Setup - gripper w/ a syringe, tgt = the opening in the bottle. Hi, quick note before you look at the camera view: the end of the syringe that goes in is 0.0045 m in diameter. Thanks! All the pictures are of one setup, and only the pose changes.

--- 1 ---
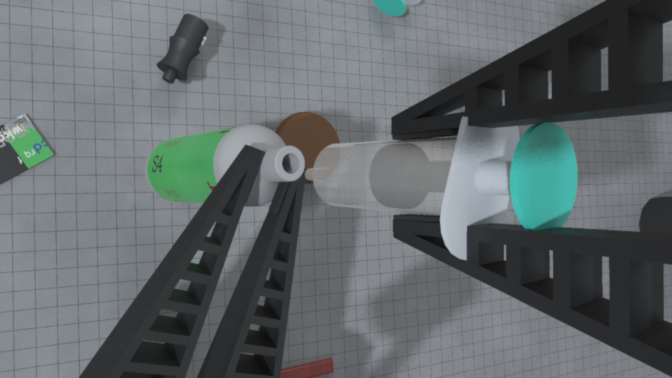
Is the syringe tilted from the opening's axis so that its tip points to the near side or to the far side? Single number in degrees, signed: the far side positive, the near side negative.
0
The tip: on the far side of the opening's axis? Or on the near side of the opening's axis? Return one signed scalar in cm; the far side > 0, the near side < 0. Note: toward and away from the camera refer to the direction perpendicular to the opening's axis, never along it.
0.0
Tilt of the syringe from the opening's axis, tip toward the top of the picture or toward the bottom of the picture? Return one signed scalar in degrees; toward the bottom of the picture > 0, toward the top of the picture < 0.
-2
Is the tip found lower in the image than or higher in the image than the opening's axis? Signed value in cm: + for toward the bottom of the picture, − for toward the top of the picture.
0.4

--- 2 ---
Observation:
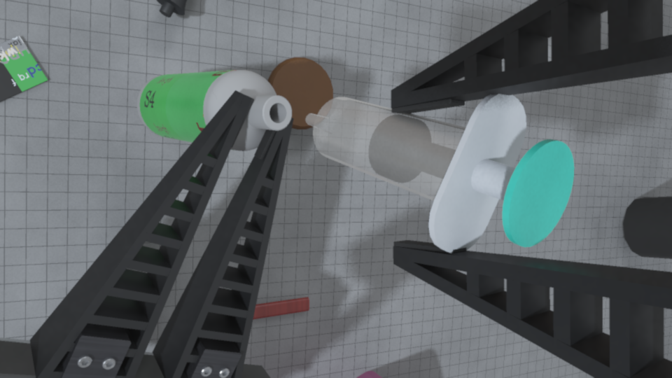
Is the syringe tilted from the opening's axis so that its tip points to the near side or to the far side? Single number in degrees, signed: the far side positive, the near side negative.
0
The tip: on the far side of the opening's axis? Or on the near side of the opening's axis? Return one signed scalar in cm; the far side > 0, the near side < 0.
0.0
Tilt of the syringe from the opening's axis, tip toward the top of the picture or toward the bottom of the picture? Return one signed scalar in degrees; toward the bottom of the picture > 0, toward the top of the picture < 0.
-8
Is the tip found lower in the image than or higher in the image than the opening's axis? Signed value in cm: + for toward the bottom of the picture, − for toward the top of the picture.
0.1

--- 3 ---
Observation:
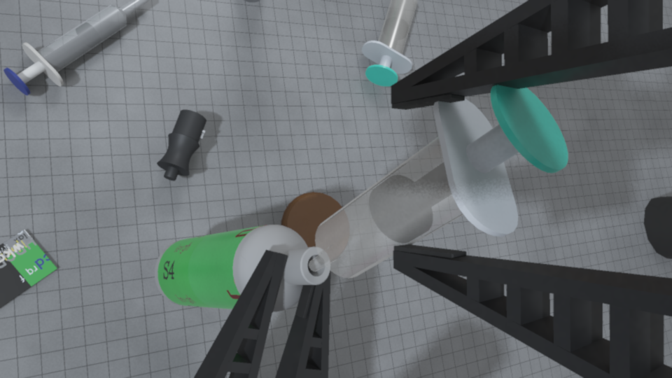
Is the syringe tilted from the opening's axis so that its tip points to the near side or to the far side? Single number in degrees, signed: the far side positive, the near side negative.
-1
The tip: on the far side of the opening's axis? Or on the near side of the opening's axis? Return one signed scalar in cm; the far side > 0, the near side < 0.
-0.3
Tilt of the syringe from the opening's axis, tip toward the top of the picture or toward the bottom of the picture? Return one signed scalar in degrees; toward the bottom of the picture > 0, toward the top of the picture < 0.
19
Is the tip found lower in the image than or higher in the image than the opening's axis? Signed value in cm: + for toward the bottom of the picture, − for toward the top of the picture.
0.0

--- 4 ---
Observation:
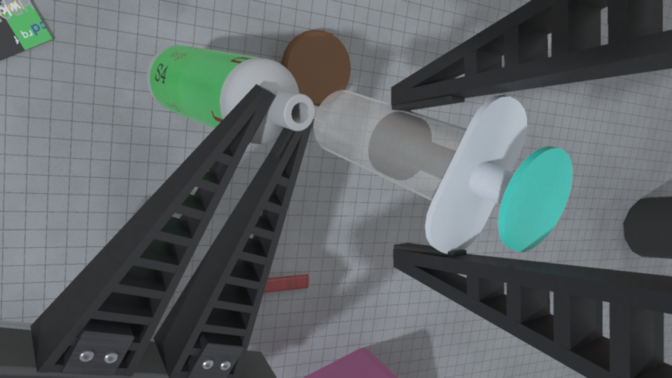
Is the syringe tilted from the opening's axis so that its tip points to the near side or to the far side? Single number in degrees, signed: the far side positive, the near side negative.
-1
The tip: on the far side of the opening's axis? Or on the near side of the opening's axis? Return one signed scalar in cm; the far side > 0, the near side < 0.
0.0
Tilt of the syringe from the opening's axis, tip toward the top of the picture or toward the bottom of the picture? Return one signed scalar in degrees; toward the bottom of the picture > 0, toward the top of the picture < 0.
-4
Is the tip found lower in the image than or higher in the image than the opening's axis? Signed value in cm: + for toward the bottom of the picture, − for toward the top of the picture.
-0.2

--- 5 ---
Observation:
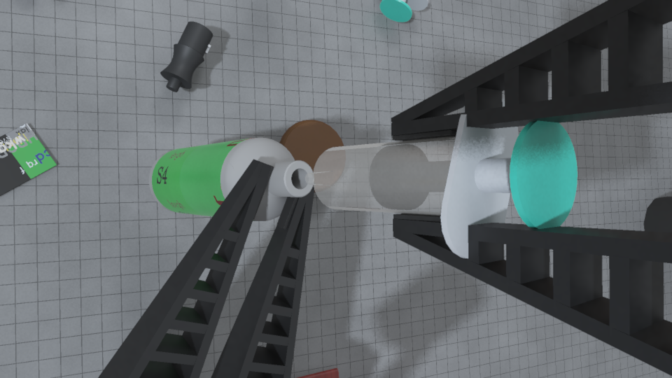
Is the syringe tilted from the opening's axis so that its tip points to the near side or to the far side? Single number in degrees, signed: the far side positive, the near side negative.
0
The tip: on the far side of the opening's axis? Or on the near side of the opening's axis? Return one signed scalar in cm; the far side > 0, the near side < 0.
0.0
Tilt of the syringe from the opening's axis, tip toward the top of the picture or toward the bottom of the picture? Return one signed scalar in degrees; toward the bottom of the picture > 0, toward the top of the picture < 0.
0
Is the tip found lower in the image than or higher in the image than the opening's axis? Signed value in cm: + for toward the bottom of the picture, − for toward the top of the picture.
0.0

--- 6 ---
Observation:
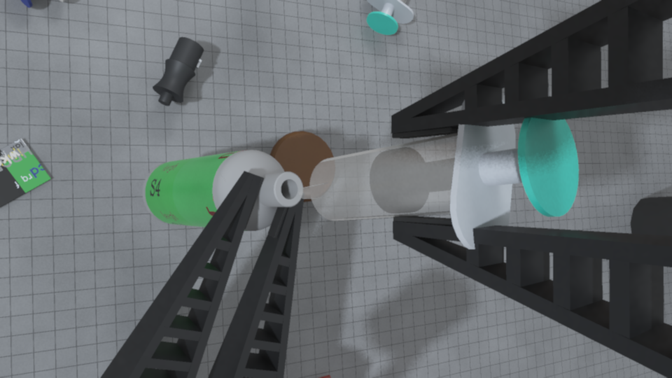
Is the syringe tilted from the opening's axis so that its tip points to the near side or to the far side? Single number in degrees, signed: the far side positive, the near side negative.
-3
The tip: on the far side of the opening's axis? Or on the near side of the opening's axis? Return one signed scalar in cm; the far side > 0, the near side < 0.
-0.3
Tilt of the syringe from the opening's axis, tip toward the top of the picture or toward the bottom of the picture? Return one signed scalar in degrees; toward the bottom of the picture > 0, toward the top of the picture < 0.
4
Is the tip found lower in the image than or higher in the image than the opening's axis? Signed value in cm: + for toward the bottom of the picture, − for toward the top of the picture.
0.1

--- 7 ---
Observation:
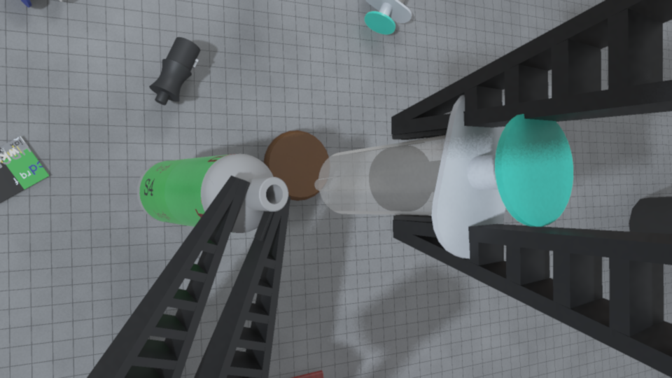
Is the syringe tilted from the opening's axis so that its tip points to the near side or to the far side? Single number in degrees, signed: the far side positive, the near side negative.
5
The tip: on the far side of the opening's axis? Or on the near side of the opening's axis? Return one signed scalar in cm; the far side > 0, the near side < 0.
0.4
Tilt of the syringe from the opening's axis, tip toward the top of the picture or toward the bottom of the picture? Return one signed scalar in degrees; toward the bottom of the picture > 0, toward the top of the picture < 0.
2
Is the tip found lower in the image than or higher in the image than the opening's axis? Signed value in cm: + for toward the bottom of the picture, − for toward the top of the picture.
-0.3
